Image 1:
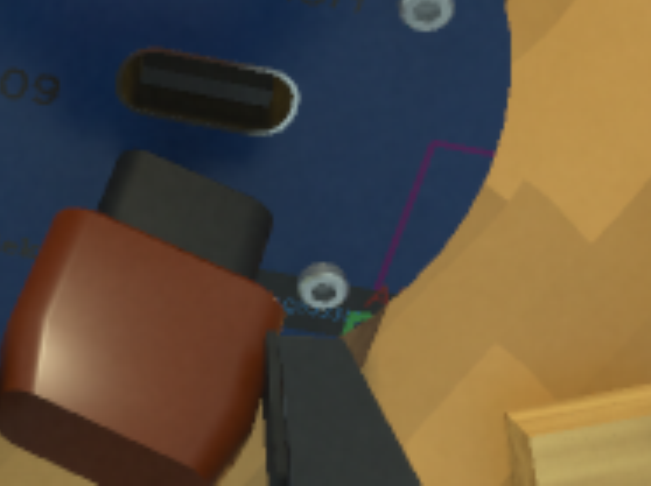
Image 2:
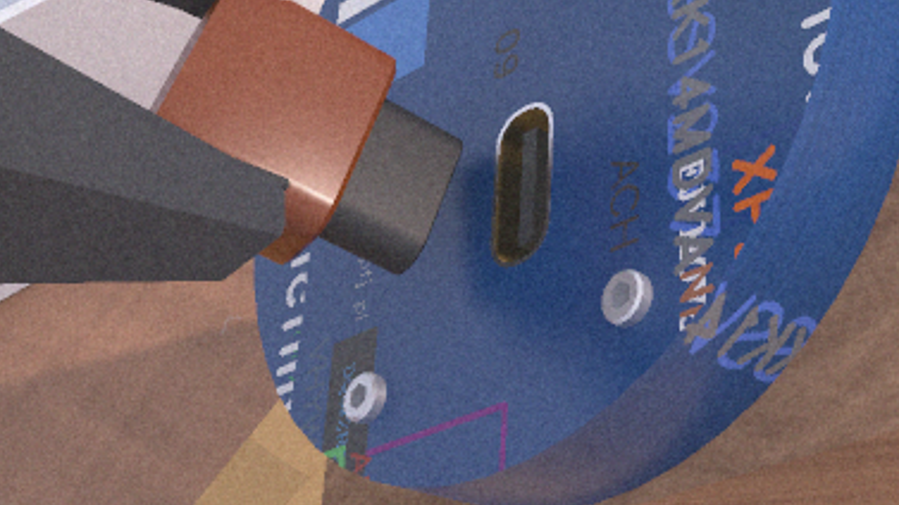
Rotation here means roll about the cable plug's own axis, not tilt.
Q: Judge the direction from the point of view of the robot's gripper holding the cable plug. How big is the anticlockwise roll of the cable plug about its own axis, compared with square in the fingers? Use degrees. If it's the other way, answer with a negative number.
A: -12
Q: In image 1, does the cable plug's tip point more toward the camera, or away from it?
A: away
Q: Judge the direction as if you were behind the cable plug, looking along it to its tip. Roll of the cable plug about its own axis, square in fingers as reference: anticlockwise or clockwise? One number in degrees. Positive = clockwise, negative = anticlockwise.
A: 12
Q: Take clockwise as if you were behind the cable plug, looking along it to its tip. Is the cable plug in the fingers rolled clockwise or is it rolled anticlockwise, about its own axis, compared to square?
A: clockwise
